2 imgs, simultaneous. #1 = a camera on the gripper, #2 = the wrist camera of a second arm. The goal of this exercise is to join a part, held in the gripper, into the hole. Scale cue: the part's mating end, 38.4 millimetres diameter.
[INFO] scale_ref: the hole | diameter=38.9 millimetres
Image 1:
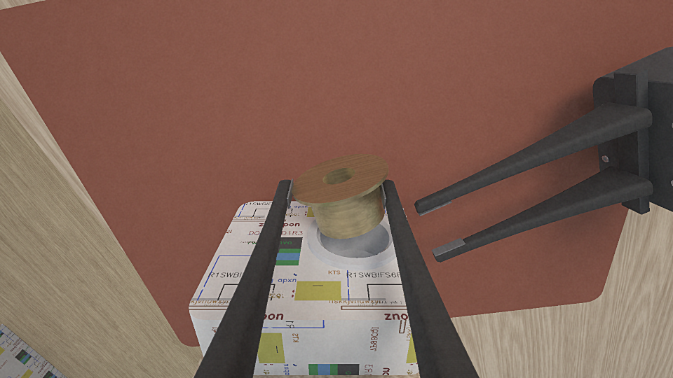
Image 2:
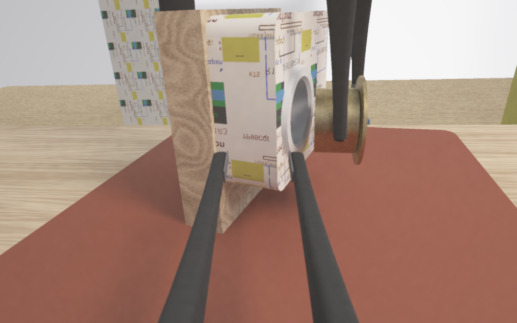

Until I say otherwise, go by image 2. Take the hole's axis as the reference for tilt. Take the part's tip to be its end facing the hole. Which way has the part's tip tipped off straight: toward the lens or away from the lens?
Toward the lens, by 14.6°.
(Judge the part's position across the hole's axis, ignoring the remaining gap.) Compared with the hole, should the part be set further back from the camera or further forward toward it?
Further forward
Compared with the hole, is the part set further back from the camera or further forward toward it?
Further back
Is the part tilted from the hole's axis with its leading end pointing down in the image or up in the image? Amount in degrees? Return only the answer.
down, 4.2°
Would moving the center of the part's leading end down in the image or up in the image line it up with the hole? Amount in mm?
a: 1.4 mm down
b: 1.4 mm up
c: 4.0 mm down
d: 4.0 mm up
d
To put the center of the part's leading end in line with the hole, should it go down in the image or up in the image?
up
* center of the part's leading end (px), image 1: x=351, y=216
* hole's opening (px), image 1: x=354, y=232
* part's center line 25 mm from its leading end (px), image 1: x=339, y=178
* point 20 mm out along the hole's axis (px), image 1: x=355, y=201
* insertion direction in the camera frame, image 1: [0.00, 0.88, 0.47]
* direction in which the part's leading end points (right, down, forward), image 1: [0.26, 0.85, 0.45]
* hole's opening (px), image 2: x=302, y=112
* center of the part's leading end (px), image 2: x=314, y=120
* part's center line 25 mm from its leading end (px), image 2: x=357, y=120
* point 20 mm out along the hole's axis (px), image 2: x=335, y=115
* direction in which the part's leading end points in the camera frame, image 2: [-0.99, -0.03, 0.15]
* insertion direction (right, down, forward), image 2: [-0.91, -0.13, 0.39]
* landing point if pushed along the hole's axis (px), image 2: x=302, y=119
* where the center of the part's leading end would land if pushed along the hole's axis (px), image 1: x=350, y=227
